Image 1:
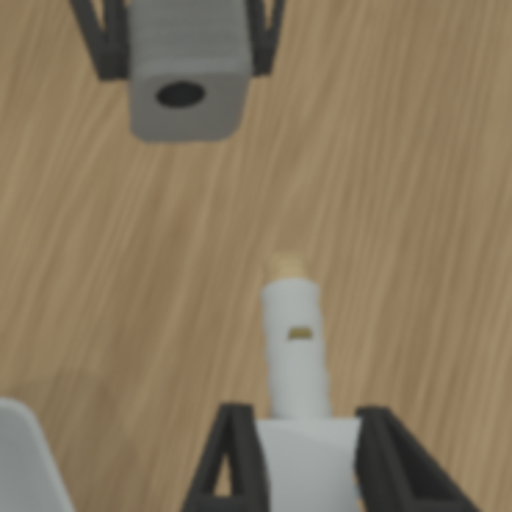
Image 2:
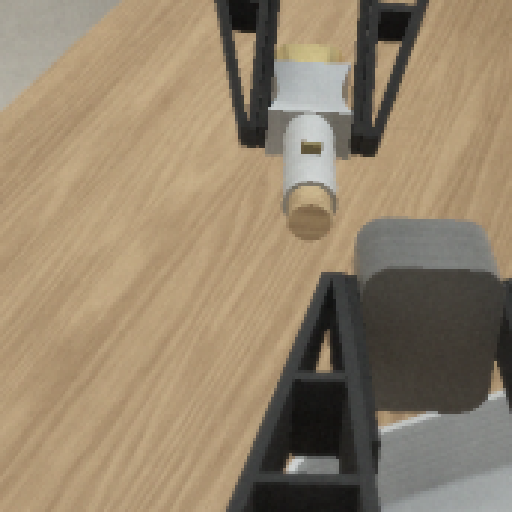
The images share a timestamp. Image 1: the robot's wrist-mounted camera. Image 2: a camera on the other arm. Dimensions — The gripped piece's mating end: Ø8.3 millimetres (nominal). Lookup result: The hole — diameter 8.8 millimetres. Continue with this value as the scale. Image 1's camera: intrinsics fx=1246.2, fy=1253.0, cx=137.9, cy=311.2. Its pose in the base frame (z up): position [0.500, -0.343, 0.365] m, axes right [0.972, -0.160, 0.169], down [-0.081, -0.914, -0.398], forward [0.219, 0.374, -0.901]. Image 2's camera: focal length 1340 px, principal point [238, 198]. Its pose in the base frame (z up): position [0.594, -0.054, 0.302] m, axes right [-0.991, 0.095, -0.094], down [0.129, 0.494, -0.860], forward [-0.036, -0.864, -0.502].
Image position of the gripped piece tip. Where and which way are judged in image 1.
[286, 262]
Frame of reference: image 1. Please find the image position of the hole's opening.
[180, 95]
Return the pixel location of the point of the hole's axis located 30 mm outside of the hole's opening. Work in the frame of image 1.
[194, 251]
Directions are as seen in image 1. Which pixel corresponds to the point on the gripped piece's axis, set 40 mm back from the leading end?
[307, 482]
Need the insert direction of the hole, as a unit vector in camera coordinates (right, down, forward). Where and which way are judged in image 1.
[-0.06, -0.92, 0.38]
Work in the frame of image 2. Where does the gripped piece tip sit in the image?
[309, 223]
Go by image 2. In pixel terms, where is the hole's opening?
[431, 259]
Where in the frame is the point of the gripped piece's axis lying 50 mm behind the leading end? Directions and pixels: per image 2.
[308, 89]
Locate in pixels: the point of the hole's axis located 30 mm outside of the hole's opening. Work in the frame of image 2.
[410, 168]
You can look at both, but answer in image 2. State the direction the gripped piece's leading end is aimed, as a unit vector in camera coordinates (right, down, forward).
[-0.04, 0.55, -0.84]
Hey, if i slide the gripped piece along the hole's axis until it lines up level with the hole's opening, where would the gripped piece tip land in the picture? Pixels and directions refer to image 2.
[317, 310]
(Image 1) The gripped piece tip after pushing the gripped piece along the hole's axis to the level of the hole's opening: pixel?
[269, 123]
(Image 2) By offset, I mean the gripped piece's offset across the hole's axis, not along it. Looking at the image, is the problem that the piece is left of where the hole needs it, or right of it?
It's left of it.
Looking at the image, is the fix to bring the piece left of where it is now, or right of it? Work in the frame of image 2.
The fix is to bring it right.
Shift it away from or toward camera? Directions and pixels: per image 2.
Toward
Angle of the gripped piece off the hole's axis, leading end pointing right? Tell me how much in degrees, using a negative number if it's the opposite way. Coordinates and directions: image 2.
-3
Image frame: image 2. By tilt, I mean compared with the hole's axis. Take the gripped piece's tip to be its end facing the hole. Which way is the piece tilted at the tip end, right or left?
Left
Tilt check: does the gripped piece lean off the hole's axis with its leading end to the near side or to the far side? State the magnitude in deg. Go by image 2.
far side, 3°
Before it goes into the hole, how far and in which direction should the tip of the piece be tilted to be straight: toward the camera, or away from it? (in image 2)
3° toward the camera
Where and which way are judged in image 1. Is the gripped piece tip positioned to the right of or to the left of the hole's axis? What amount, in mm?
right, 15.2 mm
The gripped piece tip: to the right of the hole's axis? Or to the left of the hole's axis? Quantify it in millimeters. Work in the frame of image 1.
right, 15.2 mm
